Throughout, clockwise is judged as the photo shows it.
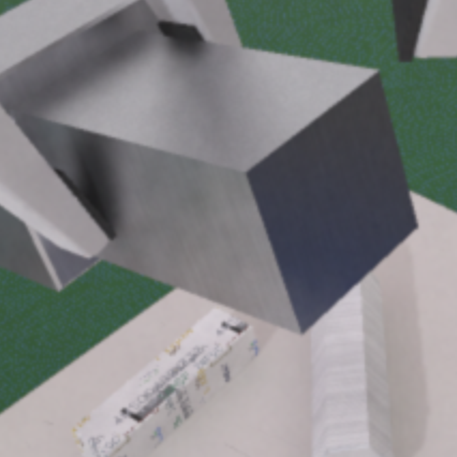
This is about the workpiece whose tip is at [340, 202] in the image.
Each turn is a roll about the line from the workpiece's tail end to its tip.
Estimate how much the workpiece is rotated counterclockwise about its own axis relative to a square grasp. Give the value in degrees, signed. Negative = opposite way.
-15
